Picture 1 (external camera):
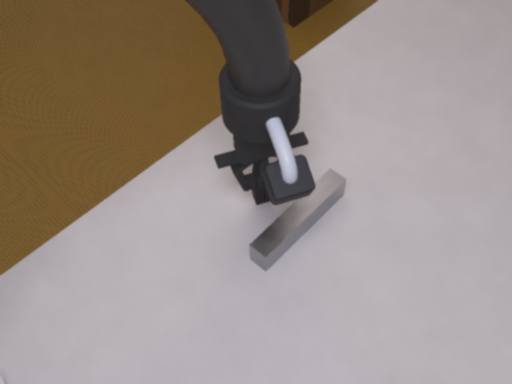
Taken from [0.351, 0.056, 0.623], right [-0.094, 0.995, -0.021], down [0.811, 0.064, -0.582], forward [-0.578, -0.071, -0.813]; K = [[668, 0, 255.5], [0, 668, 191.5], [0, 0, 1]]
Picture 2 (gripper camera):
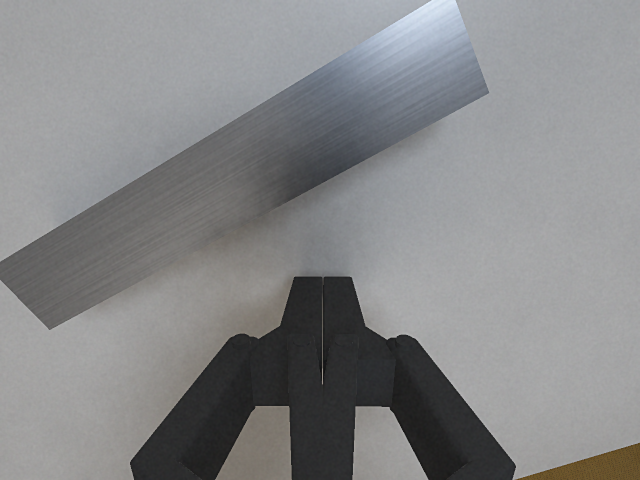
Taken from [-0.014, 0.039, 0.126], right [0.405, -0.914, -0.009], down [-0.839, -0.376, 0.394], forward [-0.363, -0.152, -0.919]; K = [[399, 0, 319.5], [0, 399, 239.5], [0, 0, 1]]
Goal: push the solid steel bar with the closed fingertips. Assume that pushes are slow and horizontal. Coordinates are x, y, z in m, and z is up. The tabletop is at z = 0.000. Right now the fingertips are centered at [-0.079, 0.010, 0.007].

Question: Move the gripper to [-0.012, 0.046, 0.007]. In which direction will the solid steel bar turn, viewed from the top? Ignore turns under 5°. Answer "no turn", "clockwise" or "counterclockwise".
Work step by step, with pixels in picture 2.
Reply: The push goes from [322, 295] to [305, 51].
In picture 2, it goes mostly up.
The center of mass is at [228, 174]. Projected to the push's height, it's at [234, 167].
The push's line passes right of the center of mass.
Pushing up, right of the center of mass, turns it counterclockwise.
Answer: counterclockwise
